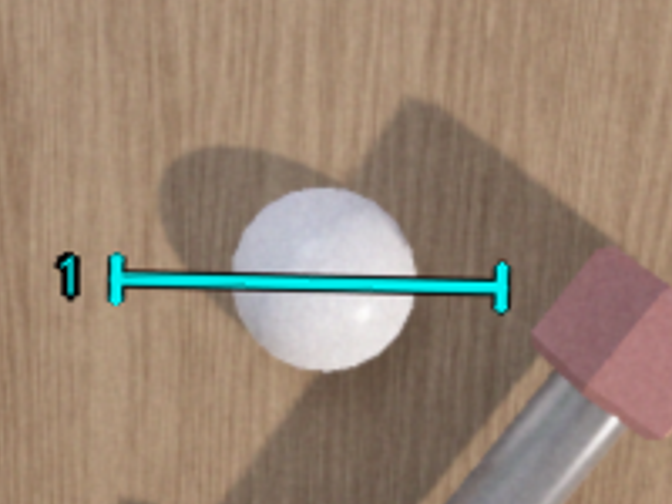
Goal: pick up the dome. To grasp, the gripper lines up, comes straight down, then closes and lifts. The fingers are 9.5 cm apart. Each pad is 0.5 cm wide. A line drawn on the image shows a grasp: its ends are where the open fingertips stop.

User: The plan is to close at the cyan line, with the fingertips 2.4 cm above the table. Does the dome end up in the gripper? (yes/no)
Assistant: no
